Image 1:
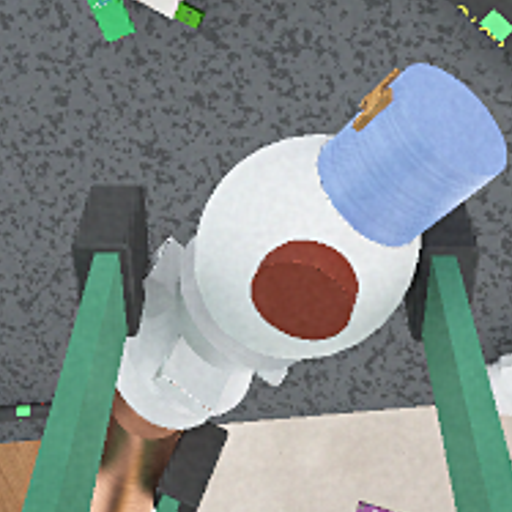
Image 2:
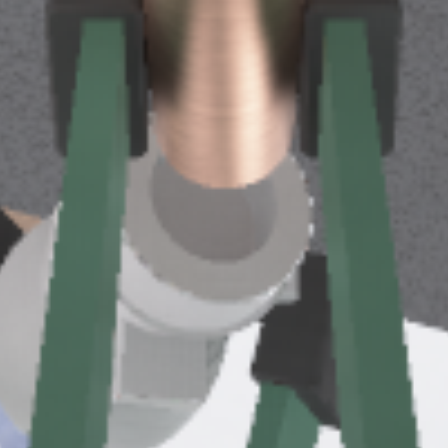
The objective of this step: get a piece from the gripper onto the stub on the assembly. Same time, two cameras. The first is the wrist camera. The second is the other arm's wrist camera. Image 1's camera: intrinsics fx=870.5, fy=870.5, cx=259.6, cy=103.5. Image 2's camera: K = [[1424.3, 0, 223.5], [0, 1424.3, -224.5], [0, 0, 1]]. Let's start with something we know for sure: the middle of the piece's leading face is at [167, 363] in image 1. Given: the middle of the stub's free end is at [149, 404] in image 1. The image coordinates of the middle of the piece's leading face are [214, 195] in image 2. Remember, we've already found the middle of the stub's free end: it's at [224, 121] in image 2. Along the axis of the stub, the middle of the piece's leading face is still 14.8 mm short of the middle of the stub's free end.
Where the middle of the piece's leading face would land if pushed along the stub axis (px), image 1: [152, 413]
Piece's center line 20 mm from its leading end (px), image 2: [157, 265]
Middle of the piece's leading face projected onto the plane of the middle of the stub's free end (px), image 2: [213, 134]
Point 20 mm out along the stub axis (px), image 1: [170, 336]

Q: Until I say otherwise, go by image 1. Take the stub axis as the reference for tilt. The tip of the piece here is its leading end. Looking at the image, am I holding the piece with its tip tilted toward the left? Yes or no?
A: Yes

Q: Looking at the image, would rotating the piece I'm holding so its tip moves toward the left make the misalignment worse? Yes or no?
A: Yes

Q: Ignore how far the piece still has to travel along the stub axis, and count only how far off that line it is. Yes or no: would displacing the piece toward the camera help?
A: No

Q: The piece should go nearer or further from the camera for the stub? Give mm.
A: Further, 1.6 mm.

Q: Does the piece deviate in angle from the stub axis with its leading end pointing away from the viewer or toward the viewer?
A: Away

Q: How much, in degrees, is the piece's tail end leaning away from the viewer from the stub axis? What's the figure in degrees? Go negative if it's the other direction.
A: -4
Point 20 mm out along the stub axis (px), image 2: [225, 203]
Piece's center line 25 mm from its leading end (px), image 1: [245, 297]

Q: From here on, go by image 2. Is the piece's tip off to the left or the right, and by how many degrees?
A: The right, 20°

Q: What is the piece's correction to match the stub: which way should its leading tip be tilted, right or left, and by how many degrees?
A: Left, 20 degrees
